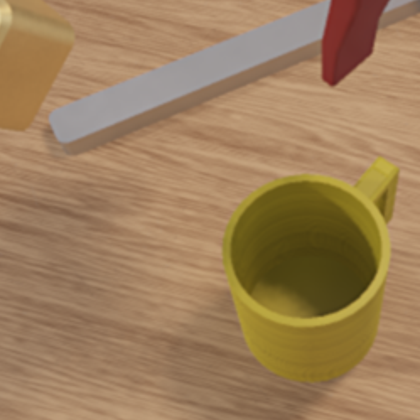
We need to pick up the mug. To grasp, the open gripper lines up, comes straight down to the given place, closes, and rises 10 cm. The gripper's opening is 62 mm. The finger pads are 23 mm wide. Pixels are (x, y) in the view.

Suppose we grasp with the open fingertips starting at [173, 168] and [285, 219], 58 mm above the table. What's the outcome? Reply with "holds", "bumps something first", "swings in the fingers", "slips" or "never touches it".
bumps something first
